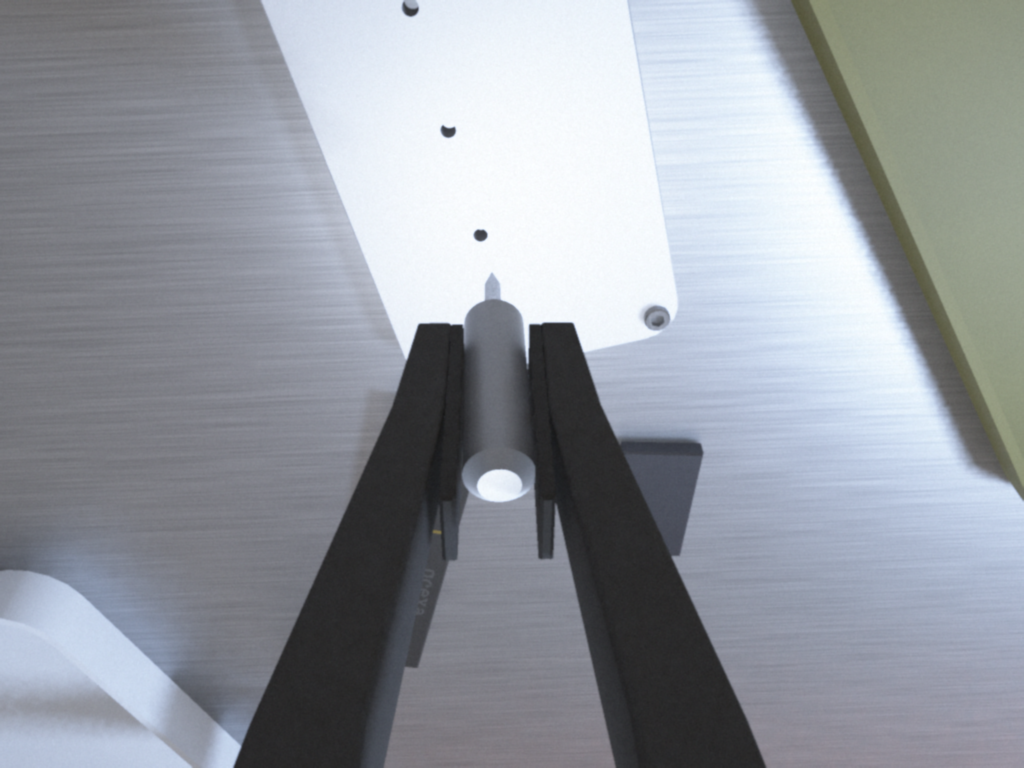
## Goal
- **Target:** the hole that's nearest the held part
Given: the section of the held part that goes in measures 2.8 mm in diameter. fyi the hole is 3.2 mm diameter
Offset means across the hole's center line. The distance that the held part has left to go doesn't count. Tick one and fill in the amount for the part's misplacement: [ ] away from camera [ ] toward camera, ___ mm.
Toward camera, 7.8 mm
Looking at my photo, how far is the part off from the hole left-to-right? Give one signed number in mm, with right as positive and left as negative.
+2.3 mm
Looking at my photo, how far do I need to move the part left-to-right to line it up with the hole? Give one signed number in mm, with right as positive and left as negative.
-2.3 mm
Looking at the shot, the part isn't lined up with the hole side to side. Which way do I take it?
Left
